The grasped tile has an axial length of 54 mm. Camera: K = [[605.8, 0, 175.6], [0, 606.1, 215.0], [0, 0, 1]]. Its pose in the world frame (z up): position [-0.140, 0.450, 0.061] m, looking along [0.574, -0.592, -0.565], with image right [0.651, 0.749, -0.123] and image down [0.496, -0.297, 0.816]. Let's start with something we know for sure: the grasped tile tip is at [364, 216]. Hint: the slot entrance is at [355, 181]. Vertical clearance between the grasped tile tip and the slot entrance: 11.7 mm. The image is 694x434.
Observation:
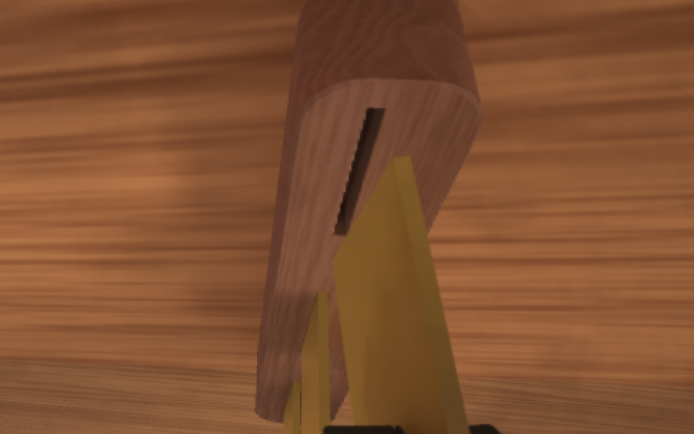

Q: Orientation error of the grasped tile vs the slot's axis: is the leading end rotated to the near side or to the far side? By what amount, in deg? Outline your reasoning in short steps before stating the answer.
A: If it were straight, the grasped tile would be seen about 55° from end-on
It's seen about 65° from end-on
Its rear end leans 65 - 55 = 10° to the far side, so its leading end points to the near side
So: near side, 10°
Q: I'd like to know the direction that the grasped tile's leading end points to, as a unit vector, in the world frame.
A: [-0.19, -0.01, -0.98]
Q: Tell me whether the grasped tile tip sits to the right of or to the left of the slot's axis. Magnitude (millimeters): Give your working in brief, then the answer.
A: Leading end at [364, 216], slot at [355, 181]
Gap along the axis ≈ 11.7 mm
Pushed straight in, it lands at [360, 157]
Its miss has a component of 6.7 px right
Scale that way ≈ 6.27 px/mm
Offset = 6.7 / 6.27 = 1.1 mm
So: right, 1.1 mm
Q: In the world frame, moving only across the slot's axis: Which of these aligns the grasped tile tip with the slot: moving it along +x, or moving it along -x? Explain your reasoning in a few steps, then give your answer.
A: Move right ≈ -1.1 mm, along [0.43, 0.90, 0.00]
Move to the far side ≈ 6.1 mm, along [0.90, -0.43, 0.00]
x: -1.1 × 0.43 + 6.1 × 0.9 = 5.0 mm
So: +x
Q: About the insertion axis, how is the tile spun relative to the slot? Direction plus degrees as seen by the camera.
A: CW 4°
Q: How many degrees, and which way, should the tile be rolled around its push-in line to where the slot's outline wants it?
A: 4° counterclockwise.
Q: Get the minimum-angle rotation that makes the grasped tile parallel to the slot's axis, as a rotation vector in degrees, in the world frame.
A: [1, -11, 0]
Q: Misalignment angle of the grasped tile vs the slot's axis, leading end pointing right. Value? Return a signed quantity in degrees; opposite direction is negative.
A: -5
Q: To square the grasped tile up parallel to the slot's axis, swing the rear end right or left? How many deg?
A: left, 5°
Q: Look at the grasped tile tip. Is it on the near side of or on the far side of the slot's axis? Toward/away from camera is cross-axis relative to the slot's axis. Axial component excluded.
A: near side
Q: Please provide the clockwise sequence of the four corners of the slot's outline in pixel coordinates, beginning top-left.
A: [367, 108], [385, 109], [346, 236], [332, 235]
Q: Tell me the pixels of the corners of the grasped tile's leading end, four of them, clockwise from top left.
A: [393, 155], [410, 155], [344, 259], [331, 259]
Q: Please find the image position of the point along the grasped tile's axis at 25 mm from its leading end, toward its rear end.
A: [392, 384]
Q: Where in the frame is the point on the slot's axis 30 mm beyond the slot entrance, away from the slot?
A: [364, 345]
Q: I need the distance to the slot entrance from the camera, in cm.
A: 10.8 cm
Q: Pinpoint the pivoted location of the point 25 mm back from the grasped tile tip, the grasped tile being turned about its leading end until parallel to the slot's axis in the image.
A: [374, 375]
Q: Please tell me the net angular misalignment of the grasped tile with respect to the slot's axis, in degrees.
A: 11°
